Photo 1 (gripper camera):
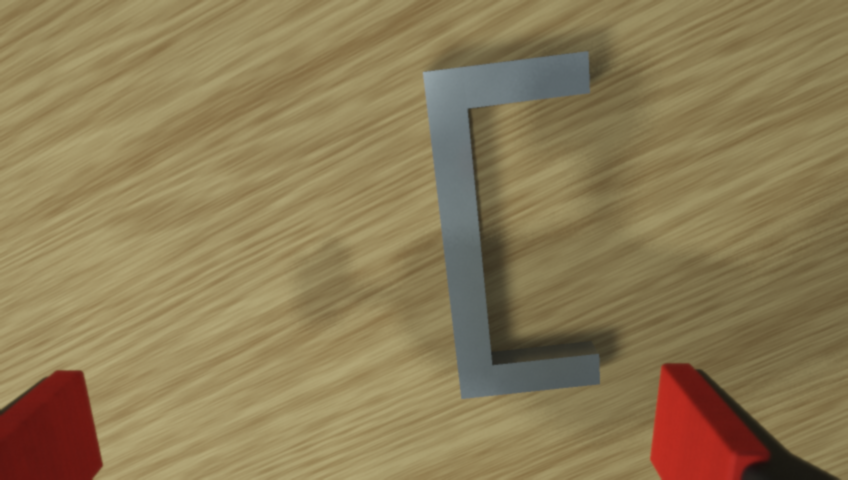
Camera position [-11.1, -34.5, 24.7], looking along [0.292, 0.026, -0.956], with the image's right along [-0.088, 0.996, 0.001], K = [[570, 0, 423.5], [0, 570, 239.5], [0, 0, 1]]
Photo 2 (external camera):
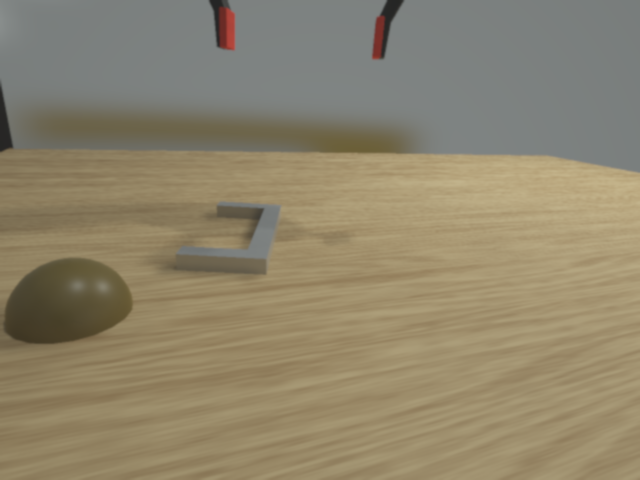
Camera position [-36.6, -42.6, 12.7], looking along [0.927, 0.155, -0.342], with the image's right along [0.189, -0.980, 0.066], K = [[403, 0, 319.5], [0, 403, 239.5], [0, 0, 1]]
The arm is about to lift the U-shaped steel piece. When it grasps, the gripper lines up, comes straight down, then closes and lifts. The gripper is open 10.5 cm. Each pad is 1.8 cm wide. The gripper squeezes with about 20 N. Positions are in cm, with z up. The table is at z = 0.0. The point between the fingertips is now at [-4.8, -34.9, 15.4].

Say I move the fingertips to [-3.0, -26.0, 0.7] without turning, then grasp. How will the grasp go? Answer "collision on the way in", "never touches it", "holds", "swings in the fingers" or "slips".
collision on the way in
